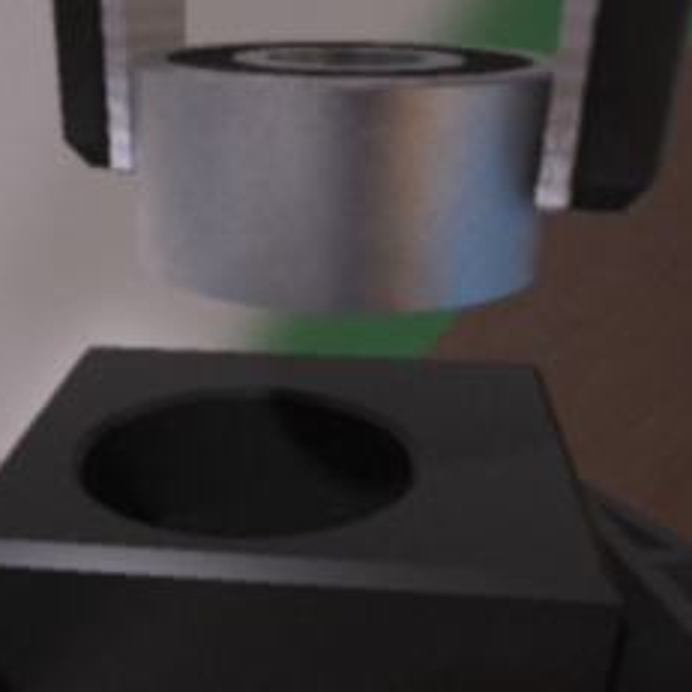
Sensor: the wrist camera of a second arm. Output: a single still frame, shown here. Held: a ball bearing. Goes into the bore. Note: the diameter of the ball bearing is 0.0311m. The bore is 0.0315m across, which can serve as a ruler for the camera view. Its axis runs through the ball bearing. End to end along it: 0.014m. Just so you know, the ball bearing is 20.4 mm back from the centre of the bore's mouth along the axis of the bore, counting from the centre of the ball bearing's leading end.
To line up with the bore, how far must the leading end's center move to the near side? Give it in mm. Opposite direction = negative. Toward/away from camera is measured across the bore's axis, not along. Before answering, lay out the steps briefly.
Leading end at (337, 252), bore at (247, 451)
Gap along the axis ≈ 20.4 mm
Pushed straight in, it lands at (327, 483)
Its miss has a component of 30.2 px to the near side
Scale that way ≈ 4.77 px/mm
Offset = 30.2 / 4.77 = 6.3 mm
Final answer: -6.3
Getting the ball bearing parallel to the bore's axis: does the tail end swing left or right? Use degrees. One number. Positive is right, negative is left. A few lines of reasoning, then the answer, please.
Leading end at (337, 252)
10 mm back along its center line: (344, 116)
If it were straight, that would be at (343, 116)
The difference has a component of 0.9 px right
At about 13.55 px/mm, that's 0.9 / 13.55 = 0.1 mm
Its tail end leans asin(0.1 / 10) = 1° that way, so its leading end points left
Final answer: -1
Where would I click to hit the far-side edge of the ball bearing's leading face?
(331, 208)
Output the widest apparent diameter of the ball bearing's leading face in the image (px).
399 px
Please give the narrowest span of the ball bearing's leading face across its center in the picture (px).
105 px
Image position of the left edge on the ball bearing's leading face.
(142, 249)
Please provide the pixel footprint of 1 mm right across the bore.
10.5
